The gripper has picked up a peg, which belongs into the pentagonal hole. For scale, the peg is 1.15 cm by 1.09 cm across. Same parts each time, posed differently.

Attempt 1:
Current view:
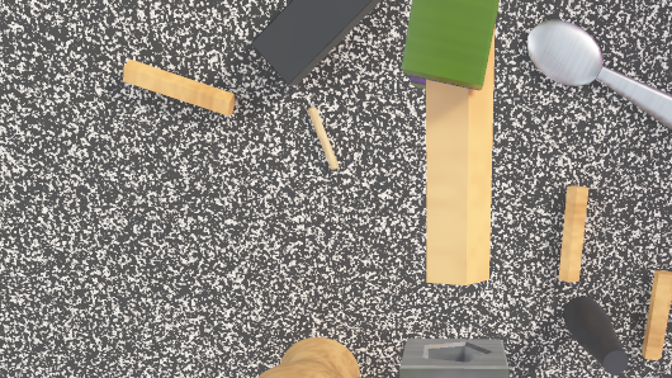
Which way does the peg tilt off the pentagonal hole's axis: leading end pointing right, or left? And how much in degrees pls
0.0 degrees
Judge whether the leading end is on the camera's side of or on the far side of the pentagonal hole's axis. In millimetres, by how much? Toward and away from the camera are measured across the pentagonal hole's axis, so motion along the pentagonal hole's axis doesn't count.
0.0 mm
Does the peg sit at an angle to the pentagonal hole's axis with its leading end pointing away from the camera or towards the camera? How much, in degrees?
0.0 degrees
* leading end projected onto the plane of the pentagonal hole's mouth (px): (454, 351)
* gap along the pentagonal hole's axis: 13.3 mm

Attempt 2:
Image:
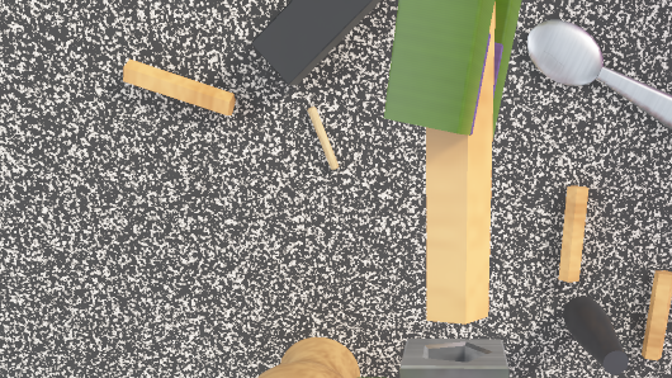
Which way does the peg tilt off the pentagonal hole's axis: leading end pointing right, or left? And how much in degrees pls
0.0 degrees
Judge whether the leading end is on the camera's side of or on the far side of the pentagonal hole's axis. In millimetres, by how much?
0.0 mm
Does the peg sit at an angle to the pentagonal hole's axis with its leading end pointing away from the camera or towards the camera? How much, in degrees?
0.1 degrees away
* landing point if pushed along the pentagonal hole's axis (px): (454, 351)
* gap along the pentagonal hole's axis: 6.6 mm

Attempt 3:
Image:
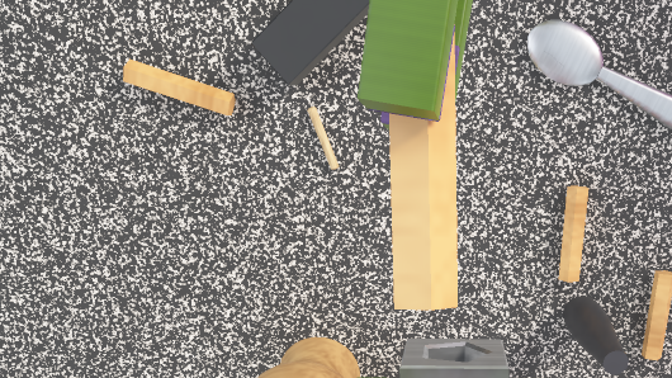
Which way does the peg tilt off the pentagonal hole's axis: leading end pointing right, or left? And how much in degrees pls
1.0 degrees right
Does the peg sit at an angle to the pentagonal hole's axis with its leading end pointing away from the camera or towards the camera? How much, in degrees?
7.8 degrees towards
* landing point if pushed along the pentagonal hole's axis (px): (424, 351)
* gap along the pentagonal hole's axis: 8.2 mm

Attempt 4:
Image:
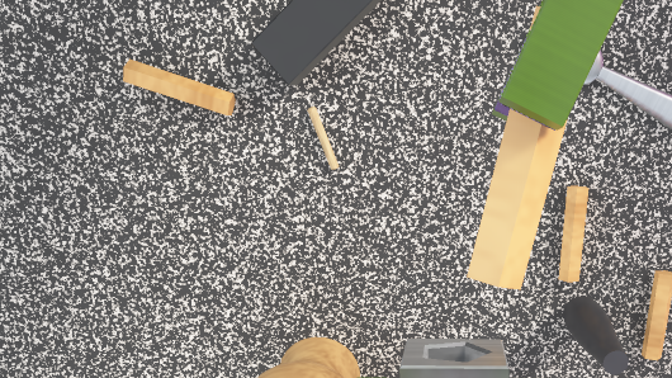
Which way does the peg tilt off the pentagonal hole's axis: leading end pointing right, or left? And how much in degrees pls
13.6 degrees left
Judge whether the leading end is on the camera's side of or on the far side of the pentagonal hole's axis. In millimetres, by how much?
18.4 mm to the far side
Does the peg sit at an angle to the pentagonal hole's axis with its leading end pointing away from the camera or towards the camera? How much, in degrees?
3.5 degrees towards
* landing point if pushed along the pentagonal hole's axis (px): (491, 326)
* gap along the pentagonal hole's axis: 9.5 mm
